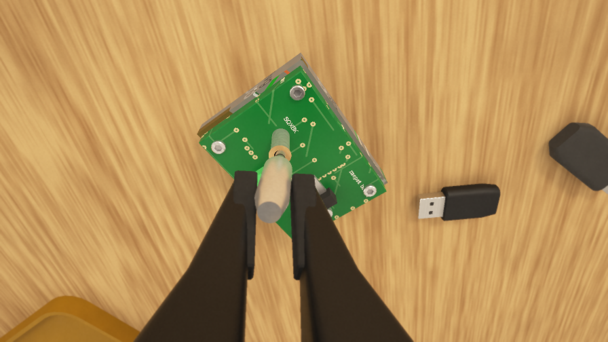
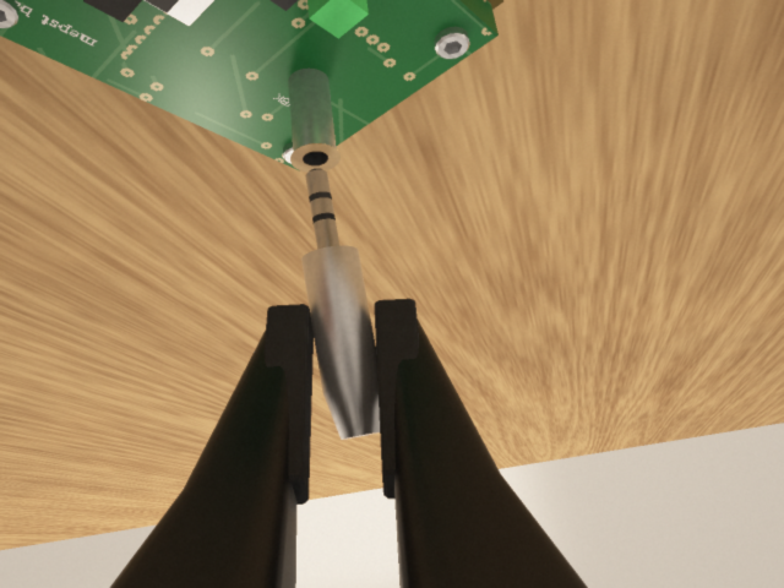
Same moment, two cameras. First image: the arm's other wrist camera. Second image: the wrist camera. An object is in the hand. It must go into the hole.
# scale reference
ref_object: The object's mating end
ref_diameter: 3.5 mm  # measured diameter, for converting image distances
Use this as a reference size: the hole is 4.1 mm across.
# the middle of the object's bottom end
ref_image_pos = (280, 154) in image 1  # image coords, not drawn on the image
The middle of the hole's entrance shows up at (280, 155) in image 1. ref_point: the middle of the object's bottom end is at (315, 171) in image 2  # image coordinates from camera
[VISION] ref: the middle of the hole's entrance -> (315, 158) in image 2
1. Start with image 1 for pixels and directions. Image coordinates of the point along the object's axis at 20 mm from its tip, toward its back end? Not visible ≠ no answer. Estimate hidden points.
(276, 177)
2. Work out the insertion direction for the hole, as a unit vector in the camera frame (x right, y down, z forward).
[-0.03, -0.51, 0.86]
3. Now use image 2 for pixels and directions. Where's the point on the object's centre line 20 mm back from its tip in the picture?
(336, 293)
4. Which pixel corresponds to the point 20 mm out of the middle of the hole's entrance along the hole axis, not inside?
(326, 273)
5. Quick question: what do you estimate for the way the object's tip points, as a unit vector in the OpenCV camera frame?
[-0.18, -0.96, 0.22]
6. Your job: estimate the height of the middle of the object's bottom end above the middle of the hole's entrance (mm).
1.6
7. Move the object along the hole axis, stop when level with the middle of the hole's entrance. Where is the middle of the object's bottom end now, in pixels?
(315, 163)
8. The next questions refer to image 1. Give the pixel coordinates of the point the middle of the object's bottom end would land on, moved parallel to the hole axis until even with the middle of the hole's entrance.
(280, 152)
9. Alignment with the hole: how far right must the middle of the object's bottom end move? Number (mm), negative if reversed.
-0.3
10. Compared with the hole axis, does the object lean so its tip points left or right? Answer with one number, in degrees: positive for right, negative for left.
3.0
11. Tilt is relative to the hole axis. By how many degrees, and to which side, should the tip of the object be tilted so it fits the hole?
3.0° to the left
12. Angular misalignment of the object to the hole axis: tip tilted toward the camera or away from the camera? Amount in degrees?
9.7° away
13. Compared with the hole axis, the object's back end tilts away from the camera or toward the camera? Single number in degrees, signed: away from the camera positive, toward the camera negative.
-9.7
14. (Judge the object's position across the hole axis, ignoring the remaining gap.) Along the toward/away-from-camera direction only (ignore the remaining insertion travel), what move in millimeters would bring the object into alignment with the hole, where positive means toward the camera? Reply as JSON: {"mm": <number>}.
{"mm": -1.2}
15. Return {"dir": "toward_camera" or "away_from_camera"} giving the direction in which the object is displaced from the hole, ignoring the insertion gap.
{"dir": "toward_camera"}
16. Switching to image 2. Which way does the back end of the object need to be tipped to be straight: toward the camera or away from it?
The back end needs to be tipped toward the camera.
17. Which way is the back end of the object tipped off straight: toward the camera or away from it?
The back end is tipped away from the camera.
